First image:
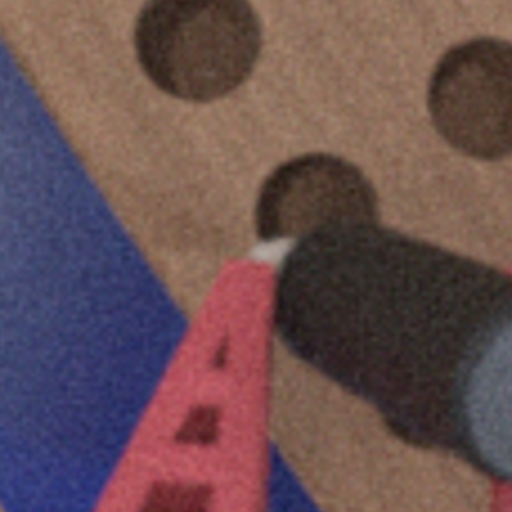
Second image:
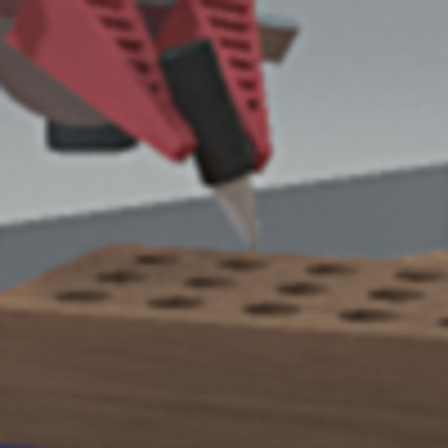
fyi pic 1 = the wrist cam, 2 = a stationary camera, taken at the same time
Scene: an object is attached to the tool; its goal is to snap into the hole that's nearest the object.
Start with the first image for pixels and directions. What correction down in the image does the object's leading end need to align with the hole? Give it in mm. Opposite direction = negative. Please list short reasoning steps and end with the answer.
Tip at [262, 253], hole at [317, 216]
Gap along the axis ≈ 2.9 mm
Pushed straight in, it lands at [259, 253]
Its miss has a component of 37.0 px down in the image
Scale that way ≈ 8.98 px/mm
Offset = 37.0 / 8.98 = 4.1 mm
Final answer: -4.1
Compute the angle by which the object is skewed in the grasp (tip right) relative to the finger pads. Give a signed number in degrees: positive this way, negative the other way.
-27
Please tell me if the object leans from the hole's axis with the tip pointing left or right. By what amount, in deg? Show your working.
Tip at [262, 253]
30 mm back along its center line: [387, 316]
If it were straight, that would be at [302, 261]
The difference has a component of 88.5 px right
At about 10.94 px/mm, that's 88.5 / 10.94 = 8.1 mm
Its back end leans asin(8.1 / 30) = 16° that way, so its tip points left
Final answer: Left, 16 degrees
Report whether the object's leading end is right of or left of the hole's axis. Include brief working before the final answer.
Tip at [262, 253], hole at [317, 216]
Gap along the axis ≈ 2.9 mm
Pushed straight in, it lands at [259, 253]
Its miss has a component of 58.0 px left
Scale that way ≈ 8.9 px/mm
Offset = 58.0 / 8.9 = 6.5 mm
Final answer: Left
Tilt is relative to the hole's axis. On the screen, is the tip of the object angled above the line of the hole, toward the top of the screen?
Yes
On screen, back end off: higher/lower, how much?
Lower, 10°
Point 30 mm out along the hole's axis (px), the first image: [368, 215]
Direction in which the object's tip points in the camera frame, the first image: [-0.47, -0.10, 0.88]
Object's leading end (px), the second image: [255, 248]
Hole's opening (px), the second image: [244, 264]
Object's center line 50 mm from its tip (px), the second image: [191, 69]
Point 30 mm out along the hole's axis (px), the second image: [243, 150]
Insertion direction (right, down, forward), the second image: [0.00, 0.98, 0.22]
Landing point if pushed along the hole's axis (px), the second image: [255, 259]
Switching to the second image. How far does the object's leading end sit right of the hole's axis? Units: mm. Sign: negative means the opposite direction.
2.9
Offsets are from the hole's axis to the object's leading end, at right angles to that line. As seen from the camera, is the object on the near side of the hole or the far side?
far
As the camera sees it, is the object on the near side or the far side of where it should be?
the far side
